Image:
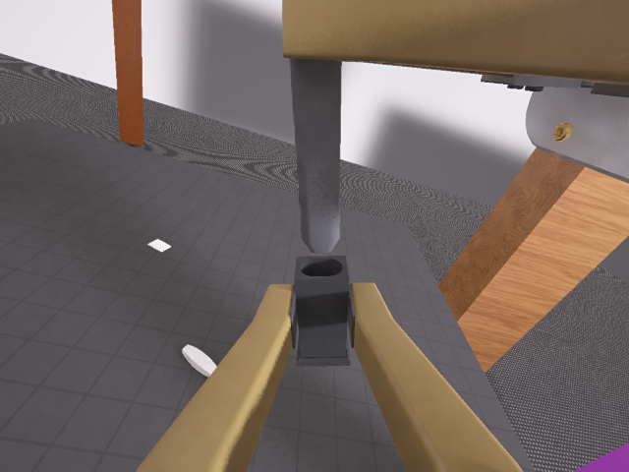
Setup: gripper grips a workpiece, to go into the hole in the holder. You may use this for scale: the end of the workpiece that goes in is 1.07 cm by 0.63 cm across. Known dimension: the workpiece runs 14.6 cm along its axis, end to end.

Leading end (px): (320, 249)
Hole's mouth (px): (321, 267)
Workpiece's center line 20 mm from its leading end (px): (318, 182)
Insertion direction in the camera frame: [0.03, 0.85, 0.52]
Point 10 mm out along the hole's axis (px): (320, 239)
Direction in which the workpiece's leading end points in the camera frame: [0.03, 0.86, 0.51]
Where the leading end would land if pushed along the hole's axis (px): (321, 272)
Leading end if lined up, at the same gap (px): (320, 244)
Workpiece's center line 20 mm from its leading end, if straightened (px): (319, 183)

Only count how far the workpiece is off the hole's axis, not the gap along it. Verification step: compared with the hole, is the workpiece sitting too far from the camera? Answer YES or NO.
NO

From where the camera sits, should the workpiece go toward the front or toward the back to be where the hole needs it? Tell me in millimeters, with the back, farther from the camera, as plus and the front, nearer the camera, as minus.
+3 mm

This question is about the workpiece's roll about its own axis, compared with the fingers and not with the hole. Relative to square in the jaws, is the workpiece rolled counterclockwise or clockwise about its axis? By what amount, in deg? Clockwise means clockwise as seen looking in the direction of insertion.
0°
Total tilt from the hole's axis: 0°
